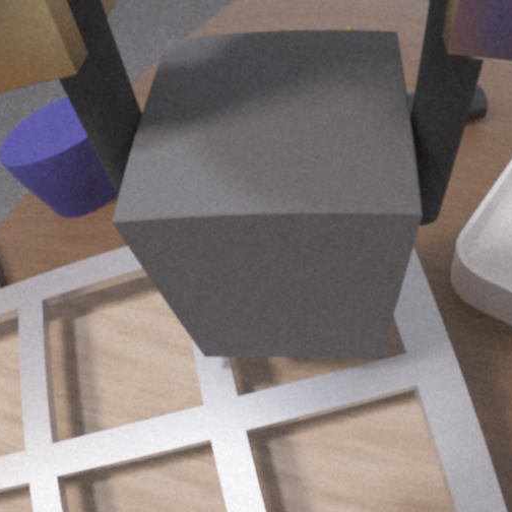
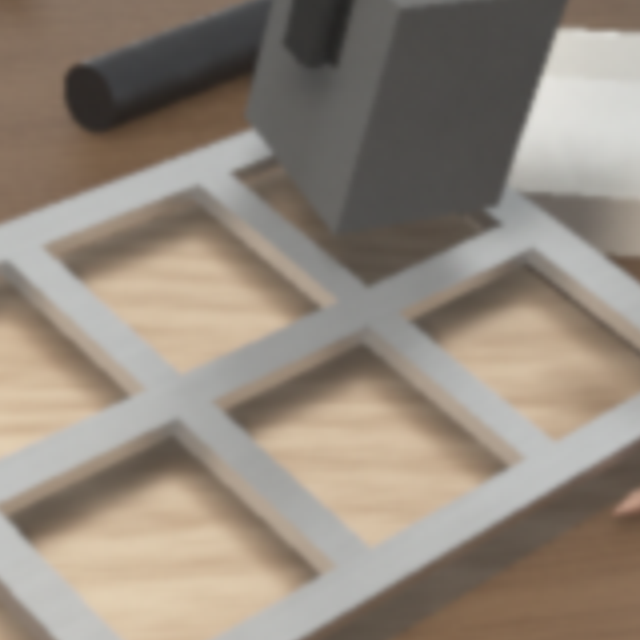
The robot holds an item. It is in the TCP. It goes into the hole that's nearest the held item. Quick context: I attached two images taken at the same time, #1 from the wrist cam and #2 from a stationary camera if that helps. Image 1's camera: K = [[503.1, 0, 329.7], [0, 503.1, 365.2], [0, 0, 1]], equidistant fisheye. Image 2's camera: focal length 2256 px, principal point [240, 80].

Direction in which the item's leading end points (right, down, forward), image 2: [-0.20, 0.81, 0.56]
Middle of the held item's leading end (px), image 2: [370, 162]
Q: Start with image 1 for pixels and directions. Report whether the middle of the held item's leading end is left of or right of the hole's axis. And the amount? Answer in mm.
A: 2 mm left
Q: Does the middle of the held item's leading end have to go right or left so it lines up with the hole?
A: Right
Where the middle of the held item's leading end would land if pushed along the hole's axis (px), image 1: [296, 295]
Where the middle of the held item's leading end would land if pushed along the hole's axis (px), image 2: [359, 197]
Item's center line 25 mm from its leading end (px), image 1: [288, 232]
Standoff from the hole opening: 12 mm
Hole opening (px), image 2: [366, 198]
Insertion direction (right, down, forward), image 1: [-0.01, 0.31, 0.95]
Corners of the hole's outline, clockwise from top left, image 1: [207, 249], [357, 214], [406, 353], [237, 396]
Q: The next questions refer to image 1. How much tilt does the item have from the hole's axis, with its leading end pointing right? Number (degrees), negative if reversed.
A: 1
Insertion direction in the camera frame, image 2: [-0.20, 0.81, 0.55]
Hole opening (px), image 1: [301, 297]
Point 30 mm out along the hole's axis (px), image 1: [296, 248]
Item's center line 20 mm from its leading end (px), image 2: [388, 100]
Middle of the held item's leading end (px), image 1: [294, 278]
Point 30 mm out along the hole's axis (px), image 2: [393, 107]
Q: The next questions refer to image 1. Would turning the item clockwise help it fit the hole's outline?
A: No.
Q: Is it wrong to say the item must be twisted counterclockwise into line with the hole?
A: No
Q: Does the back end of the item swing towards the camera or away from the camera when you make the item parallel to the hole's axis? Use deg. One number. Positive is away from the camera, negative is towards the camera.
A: 0
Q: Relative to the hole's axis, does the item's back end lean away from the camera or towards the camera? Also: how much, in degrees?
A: 0 degrees
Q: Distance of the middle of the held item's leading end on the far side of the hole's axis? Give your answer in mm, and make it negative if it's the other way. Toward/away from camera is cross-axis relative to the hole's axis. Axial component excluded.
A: 1
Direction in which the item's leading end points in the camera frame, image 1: [0.00, 0.31, 0.95]
